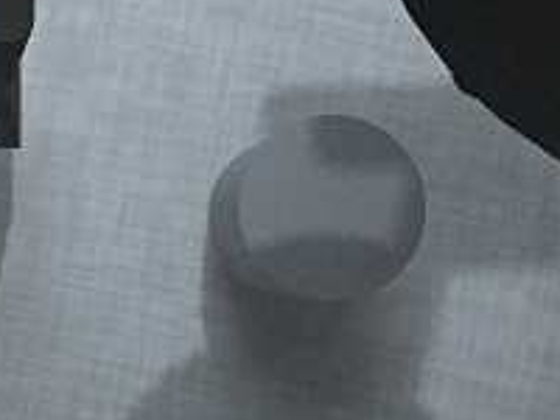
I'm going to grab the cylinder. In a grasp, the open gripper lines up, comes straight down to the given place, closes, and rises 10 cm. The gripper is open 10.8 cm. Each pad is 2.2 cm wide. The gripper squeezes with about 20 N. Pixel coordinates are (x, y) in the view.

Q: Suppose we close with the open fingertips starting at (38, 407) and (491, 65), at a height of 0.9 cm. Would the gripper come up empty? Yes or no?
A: No
